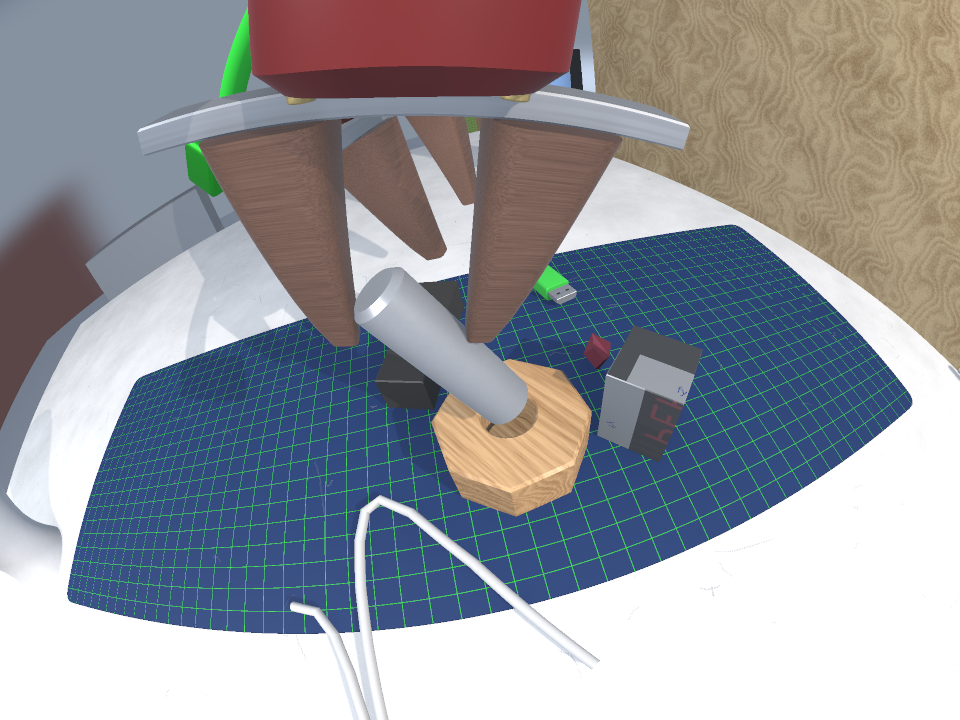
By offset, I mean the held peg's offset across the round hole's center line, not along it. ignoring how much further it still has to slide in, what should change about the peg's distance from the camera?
make it farther
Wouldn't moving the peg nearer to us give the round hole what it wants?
No
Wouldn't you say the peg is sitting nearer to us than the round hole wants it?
Yes
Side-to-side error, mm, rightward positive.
0.7 mm
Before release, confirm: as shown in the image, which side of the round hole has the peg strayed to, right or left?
Right
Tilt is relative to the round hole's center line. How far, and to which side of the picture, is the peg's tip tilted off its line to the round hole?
27° to the right
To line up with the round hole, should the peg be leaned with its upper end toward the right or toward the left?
Its upper end should be leaned toward the right.
